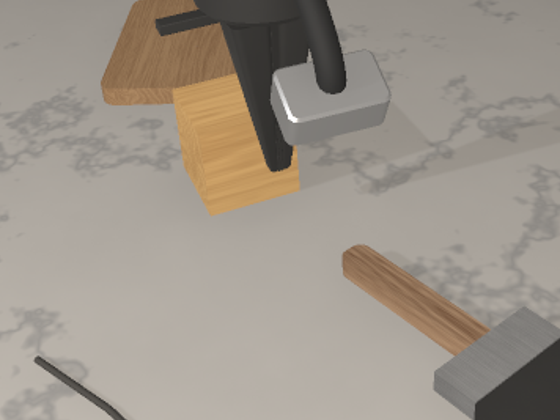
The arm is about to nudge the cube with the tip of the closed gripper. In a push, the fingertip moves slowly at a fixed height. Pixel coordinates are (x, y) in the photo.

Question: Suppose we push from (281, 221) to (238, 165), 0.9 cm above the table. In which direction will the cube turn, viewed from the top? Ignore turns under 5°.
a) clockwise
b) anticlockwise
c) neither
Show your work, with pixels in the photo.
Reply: In the photo, it goes mostly up.
The center of mass is at (236, 140). Projected to the push's height, it's at (239, 166).
The push's line passes through the center of mass.
Pushing up, through the center of mass, slides it with almost no turn.
Answer: c
